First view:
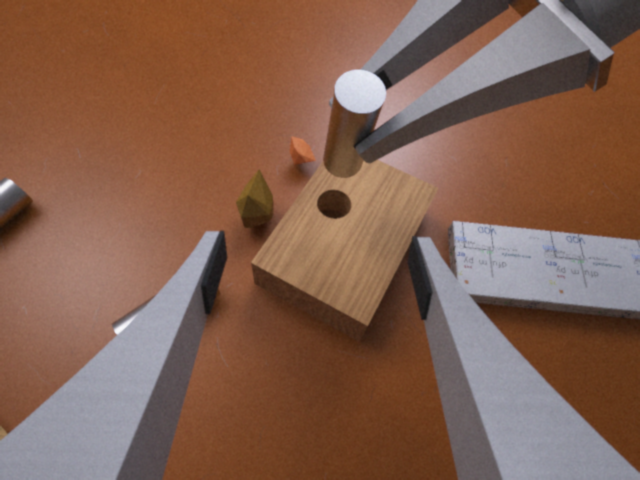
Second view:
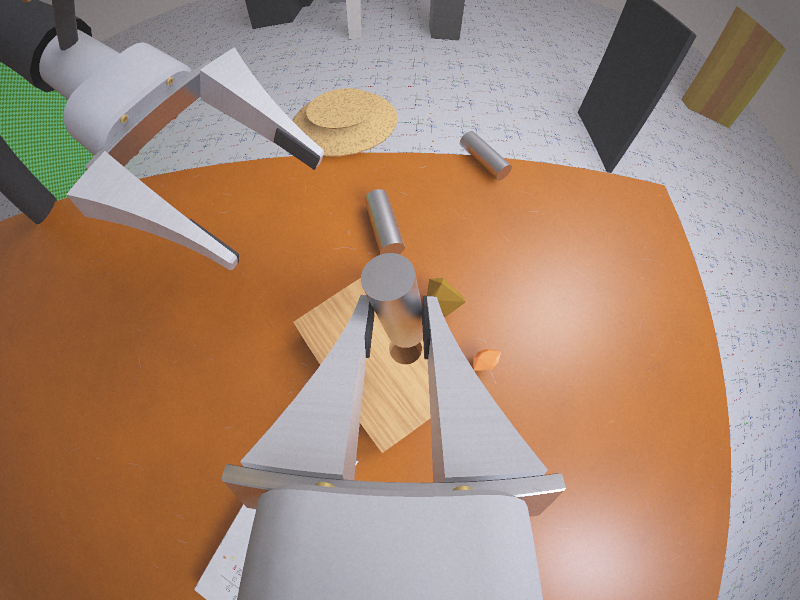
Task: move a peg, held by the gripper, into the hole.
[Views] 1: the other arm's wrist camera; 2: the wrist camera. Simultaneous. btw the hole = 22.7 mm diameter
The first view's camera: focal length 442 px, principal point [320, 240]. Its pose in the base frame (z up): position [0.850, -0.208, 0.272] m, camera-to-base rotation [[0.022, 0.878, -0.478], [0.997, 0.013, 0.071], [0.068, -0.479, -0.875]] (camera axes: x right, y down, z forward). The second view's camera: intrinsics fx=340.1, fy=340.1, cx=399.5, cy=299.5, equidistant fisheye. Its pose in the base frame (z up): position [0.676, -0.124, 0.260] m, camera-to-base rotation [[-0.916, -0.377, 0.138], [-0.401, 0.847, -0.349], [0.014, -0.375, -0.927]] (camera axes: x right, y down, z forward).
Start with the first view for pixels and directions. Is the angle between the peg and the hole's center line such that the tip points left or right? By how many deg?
Left, 2°

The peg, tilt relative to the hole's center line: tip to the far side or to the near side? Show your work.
If it were straight, the peg would be seen about 39° from end-on
It's seen about 30° from end-on
Its back end leans 39 - 30 = 9° to the near side, so its tip points to the far side
Answer: Far side

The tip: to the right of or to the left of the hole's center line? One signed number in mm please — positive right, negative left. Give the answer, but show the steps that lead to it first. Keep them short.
Tip at [342, 160], hole at [334, 203]
Gap along the axis ≈ 45.8 mm
Pushed straight in, it lands at [334, 205]
Its miss has a component of 0.7 px right
Scale that way ≈ 1.54 px/mm
Offset = 0.7 / 1.54 = 0.5 mm
Answer: 0.5
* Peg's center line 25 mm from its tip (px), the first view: [349, 135]
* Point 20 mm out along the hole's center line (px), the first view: [337, 185]
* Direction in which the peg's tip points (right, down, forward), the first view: [-0.08, 0.32, 0.94]
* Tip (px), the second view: [406, 328]
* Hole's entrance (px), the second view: [405, 348]
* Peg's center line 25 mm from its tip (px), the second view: [400, 311]
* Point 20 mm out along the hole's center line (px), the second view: [406, 340]
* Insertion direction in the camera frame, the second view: [-0.01, 0.37, 0.93]
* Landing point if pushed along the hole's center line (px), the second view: [404, 348]

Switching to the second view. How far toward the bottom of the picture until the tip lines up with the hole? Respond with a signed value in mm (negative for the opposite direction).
0.0
